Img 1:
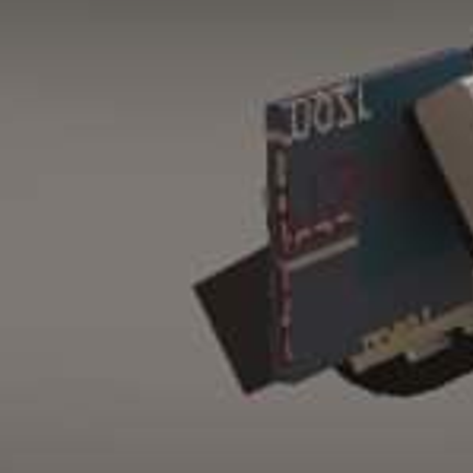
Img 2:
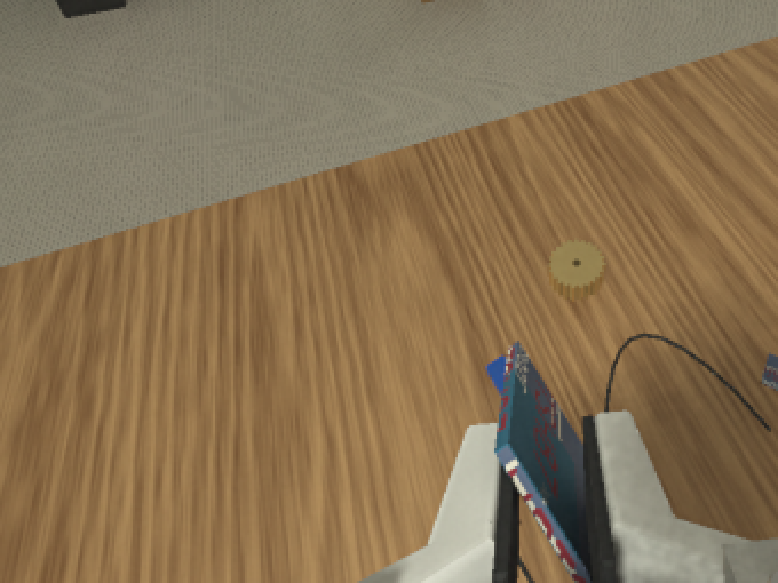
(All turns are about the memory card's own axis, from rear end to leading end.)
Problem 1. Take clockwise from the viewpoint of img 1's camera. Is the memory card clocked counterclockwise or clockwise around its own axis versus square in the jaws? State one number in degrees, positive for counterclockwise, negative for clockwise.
-30
